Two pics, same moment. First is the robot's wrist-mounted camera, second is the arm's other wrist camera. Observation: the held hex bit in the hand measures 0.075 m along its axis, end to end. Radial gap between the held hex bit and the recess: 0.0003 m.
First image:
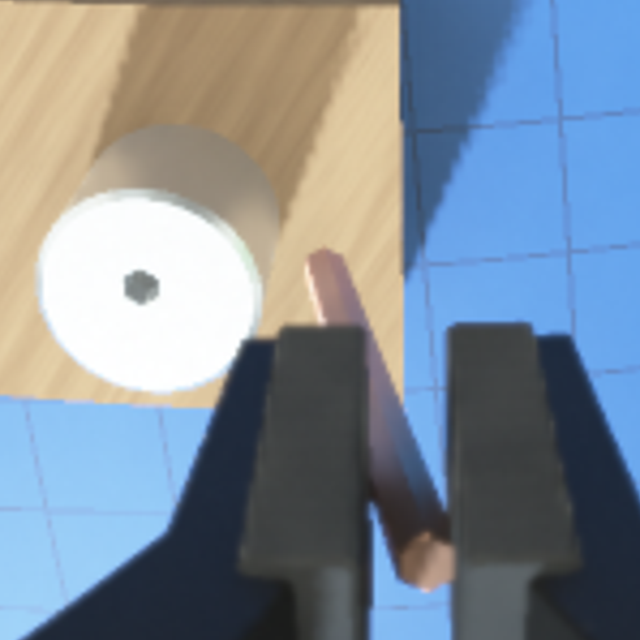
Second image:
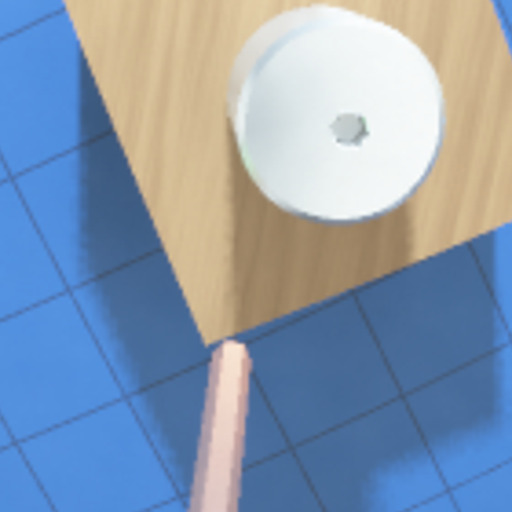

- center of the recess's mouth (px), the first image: (141, 287)
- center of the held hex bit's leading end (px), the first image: (324, 265)
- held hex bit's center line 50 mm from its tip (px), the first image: (380, 430)
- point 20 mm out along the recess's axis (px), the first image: (115, 347)
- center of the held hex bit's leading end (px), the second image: (231, 355)
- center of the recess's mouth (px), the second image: (350, 130)
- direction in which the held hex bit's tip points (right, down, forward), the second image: [0.06, -0.16, 0.98]
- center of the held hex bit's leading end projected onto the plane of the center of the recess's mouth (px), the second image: (222, 293)
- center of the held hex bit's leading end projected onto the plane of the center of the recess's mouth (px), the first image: (334, 183)
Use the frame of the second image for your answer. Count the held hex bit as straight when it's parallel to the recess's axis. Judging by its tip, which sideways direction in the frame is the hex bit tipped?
Right
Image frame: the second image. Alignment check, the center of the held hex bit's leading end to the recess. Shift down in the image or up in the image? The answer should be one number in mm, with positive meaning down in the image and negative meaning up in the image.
-26.2
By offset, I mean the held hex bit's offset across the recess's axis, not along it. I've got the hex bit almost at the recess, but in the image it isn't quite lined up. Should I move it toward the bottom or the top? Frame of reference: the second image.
top
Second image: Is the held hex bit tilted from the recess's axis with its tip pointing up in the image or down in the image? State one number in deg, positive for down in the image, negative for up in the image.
-8
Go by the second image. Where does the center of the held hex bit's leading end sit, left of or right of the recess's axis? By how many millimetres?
left, 20.1 mm
